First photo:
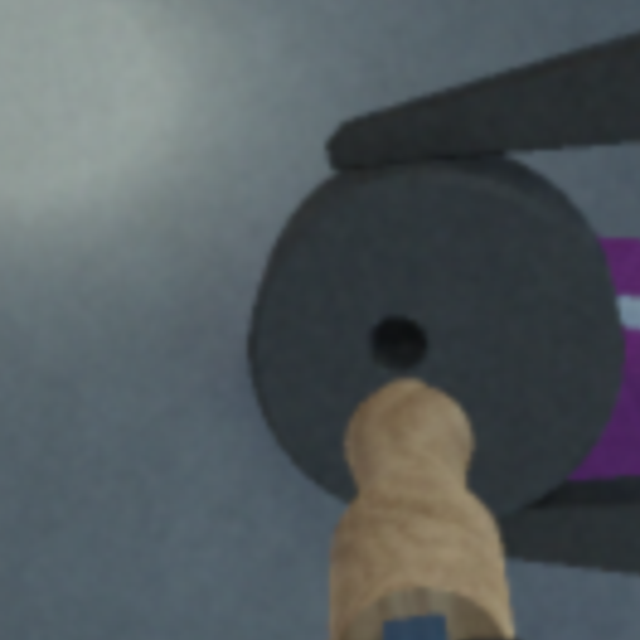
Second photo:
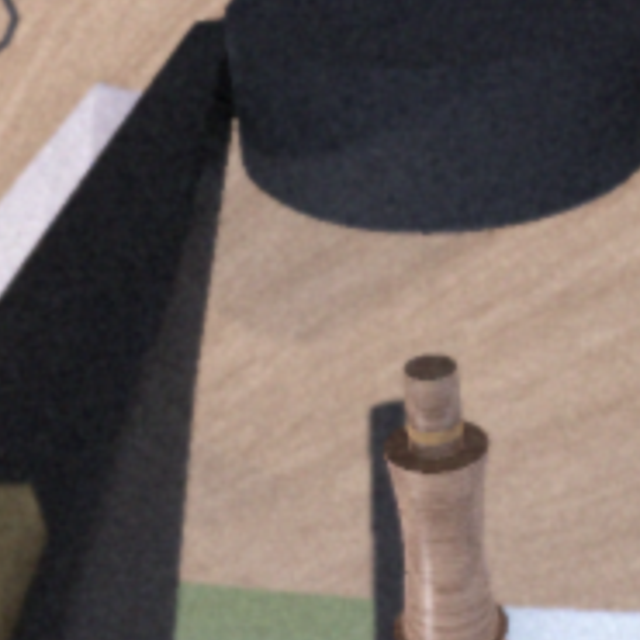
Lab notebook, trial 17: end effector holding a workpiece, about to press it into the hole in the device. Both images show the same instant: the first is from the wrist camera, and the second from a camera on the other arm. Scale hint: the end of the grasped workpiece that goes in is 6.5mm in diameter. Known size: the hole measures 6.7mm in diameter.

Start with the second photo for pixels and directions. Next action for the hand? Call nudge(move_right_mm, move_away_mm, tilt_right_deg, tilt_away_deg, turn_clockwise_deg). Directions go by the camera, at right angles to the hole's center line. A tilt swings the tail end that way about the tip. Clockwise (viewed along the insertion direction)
nudge(2.0, 2.2, 0, 3, 0)
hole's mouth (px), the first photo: (396, 344)
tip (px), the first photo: (406, 408)
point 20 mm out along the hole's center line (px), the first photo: (391, 402)
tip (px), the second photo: (430, 367)
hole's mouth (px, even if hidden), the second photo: (430, 130)
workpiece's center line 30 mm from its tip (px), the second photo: (447, 576)
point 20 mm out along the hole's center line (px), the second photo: (442, 294)
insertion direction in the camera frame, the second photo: [-0.07, -0.91, -0.40]
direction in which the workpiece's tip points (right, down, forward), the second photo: [-0.08, -0.93, -0.35]
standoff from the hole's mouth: 28.2 mm
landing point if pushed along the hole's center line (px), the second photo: (412, 140)
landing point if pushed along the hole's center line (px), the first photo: (413, 326)
